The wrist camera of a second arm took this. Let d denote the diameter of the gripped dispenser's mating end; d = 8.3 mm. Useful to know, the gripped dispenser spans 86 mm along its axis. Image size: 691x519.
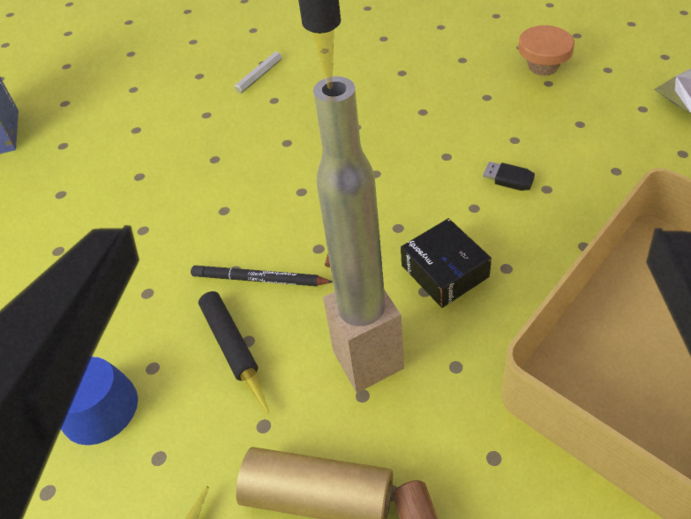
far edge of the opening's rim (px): (333, 81)
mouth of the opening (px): (334, 88)
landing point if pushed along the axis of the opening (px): (330, 89)
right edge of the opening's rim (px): (346, 87)
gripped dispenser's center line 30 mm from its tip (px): (320, 15)
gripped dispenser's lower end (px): (330, 87)

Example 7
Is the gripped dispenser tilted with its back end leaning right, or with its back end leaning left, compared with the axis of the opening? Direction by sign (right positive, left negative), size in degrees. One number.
0
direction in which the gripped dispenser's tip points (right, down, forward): [0.03, 0.70, 0.71]
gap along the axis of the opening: 1.0 mm
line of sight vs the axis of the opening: 53 degrees
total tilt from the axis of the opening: 0 degrees
